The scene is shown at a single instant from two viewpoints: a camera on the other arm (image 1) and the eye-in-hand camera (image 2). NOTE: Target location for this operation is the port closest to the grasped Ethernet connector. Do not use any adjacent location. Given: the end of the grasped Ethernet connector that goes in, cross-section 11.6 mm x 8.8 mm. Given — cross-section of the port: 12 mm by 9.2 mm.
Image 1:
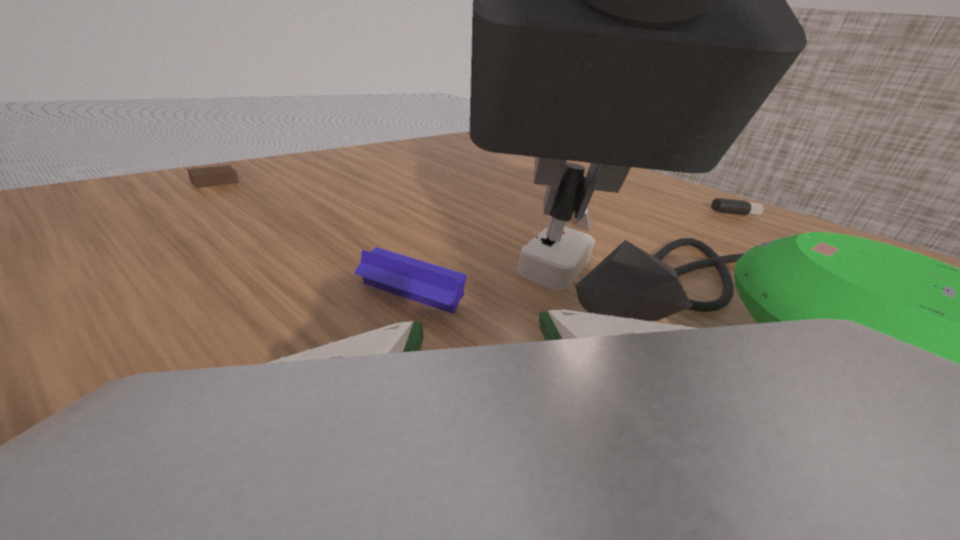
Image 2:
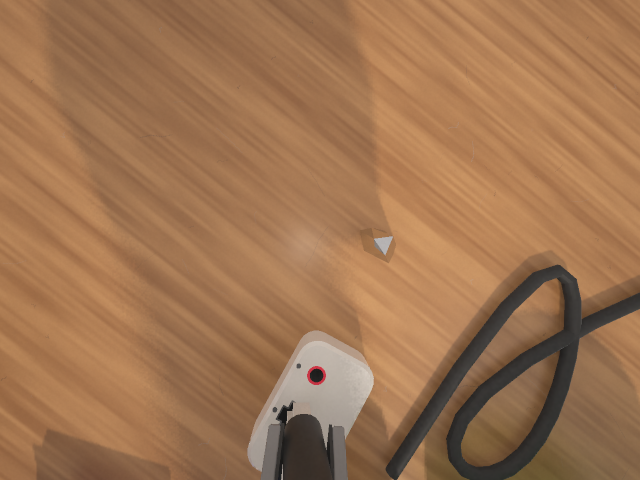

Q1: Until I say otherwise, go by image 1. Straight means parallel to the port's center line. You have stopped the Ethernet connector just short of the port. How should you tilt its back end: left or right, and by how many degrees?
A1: Left, 3°

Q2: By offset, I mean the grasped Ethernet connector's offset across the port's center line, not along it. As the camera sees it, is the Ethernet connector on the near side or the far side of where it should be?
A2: the far side

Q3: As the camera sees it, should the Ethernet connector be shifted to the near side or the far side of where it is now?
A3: the near side

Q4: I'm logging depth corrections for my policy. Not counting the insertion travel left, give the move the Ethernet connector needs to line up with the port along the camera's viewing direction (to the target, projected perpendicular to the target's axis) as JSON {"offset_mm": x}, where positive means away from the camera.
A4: {"offset_mm": -2.8}

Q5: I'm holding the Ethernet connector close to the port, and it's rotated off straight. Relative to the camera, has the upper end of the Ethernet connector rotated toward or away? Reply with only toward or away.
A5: away

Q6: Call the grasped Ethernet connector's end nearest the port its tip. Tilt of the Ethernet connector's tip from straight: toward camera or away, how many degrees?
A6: Toward, 4°

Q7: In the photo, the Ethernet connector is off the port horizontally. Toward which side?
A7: The right side

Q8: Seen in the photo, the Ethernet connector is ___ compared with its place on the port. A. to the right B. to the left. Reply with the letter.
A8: A

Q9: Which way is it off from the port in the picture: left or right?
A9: Right

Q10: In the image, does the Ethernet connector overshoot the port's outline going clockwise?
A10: No.
